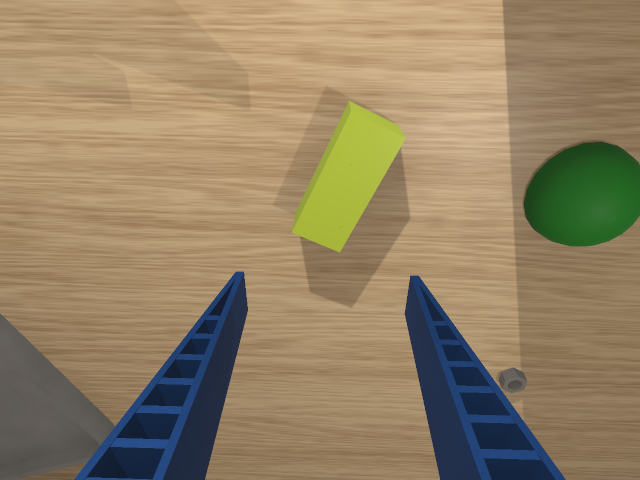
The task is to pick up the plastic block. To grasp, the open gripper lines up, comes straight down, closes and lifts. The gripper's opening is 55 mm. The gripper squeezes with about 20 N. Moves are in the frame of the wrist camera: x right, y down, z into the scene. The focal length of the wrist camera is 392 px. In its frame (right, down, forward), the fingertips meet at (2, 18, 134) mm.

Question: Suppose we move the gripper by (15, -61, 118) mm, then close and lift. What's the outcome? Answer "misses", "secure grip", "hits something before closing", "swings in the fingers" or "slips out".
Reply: secure grip
